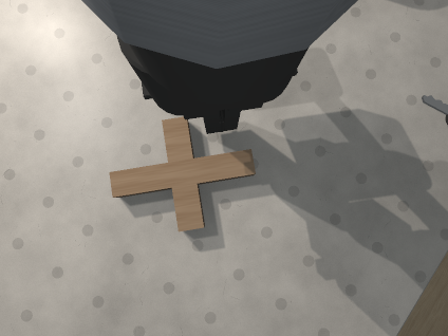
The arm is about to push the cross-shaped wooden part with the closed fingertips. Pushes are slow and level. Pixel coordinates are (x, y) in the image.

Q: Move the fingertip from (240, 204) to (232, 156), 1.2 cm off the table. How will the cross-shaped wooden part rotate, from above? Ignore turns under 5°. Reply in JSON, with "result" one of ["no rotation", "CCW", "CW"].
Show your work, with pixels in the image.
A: In the image, it goes mostly up.
The center of mass is at (183, 173).
The push's line passes right of the center of mass.
Pushing up, right of the center of mass, turns it counterclockwise.
Answer: {"result": "CCW"}
